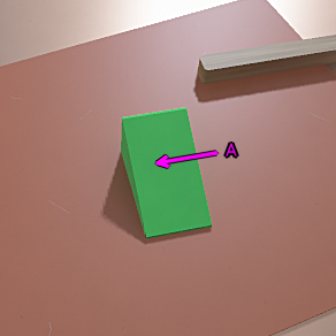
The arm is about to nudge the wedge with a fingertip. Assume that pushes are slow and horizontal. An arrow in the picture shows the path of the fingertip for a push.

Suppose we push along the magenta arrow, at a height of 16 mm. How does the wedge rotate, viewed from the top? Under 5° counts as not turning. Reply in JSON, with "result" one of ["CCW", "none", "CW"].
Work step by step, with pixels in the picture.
The push goes from [215, 153] to [157, 162].
In the picture, it goes mostly left.
The center of mass is at [161, 164].
The push's line passes through the center of mass.
Pushing left, through the center of mass, slides it with almost no turn.
Answer: {"result": "none"}
